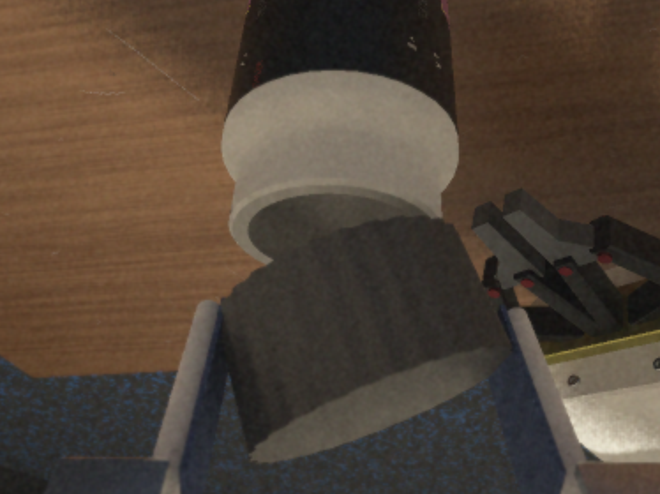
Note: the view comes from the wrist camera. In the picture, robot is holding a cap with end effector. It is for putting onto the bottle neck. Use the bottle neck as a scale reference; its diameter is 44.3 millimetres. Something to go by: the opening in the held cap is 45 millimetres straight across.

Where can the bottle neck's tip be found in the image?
(335, 238)
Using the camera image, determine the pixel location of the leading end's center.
(342, 281)
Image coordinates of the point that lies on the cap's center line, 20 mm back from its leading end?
(377, 382)
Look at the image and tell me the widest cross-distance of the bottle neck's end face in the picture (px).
206 px
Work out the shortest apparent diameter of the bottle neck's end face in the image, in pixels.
94 px
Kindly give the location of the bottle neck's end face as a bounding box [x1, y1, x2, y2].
[232, 185, 438, 279]
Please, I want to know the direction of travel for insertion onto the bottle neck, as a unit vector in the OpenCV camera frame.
[0.03, -0.79, 0.61]
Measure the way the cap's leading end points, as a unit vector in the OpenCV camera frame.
[-0.34, -0.77, 0.53]
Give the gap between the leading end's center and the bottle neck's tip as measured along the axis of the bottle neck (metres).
0.0093 m
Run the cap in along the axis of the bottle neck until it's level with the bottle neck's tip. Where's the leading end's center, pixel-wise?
(344, 239)
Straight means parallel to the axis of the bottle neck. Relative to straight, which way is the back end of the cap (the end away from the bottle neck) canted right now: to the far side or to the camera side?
Far side
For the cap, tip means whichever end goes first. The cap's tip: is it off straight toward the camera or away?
Toward, by 2°.
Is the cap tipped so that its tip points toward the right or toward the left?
Its tip points toward the left.
